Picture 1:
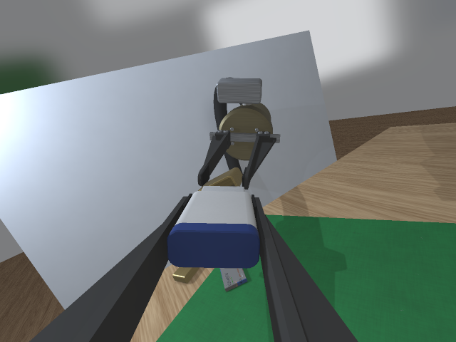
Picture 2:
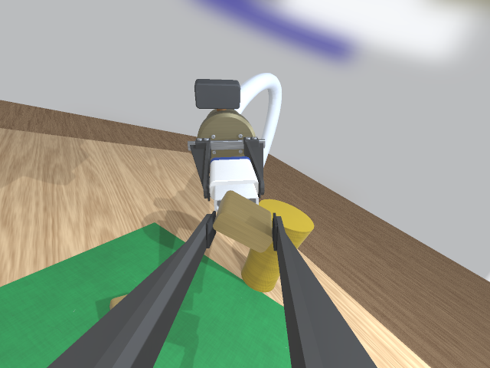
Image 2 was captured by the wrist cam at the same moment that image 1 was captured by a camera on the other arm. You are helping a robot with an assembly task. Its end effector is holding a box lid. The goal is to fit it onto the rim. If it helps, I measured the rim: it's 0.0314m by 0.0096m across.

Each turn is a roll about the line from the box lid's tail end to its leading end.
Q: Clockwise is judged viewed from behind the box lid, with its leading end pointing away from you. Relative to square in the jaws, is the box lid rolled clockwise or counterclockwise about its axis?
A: Clockwise

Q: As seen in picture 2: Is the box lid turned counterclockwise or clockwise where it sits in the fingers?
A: Clockwise
